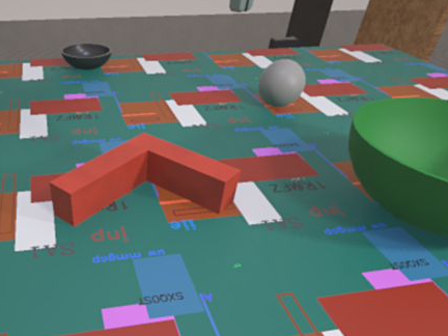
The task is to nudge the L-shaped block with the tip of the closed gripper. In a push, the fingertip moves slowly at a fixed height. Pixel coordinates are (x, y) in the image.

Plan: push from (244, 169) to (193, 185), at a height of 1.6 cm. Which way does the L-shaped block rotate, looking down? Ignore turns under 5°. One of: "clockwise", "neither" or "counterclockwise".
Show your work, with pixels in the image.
In the image, it goes mostly left.
The center of mass is at (143, 175).
The push's line passes below the center of mass.
Pushing left, below the center of mass, turns it clockwise.
Answer: clockwise
